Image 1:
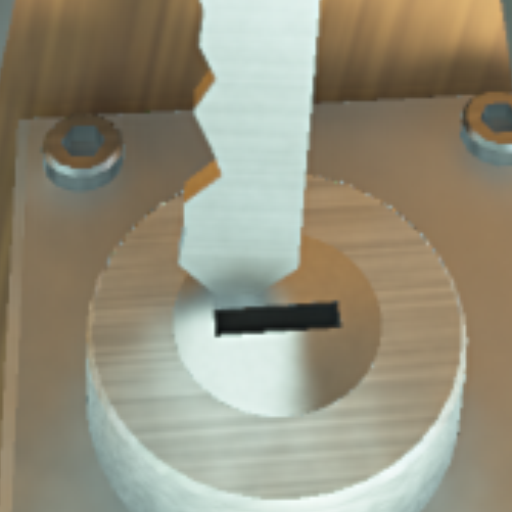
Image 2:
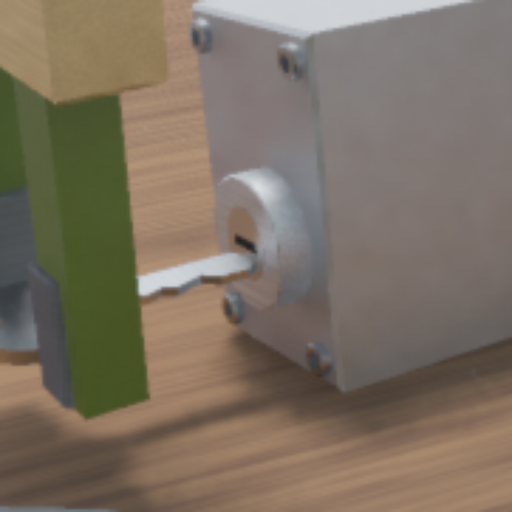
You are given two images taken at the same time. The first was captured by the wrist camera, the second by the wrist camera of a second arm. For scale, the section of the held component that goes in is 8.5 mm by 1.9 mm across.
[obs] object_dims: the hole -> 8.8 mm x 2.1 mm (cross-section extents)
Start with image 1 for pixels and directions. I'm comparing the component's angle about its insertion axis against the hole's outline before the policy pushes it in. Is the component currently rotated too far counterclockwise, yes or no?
No.
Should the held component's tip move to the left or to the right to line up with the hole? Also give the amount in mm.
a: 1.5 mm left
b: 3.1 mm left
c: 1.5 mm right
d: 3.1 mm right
d
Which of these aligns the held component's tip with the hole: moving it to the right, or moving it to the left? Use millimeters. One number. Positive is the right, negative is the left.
3.1
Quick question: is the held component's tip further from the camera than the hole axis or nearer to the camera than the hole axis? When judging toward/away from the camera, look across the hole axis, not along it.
further
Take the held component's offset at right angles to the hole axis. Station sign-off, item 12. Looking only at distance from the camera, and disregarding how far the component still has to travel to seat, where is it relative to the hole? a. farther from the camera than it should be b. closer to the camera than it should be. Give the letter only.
a
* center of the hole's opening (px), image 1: (277, 319)
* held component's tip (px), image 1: (235, 284)
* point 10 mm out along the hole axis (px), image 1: (282, 214)
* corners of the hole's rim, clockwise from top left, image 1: (213, 309), (338, 301), (342, 328), (215, 337)
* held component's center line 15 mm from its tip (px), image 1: (244, 126)
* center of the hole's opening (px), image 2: (245, 243)
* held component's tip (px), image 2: (253, 261)
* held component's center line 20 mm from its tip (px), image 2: (155, 288)
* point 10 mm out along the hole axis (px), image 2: (198, 256)
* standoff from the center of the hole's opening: 0.2 mm
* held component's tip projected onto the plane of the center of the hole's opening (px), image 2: (254, 261)
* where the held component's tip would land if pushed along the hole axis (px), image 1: (235, 286)
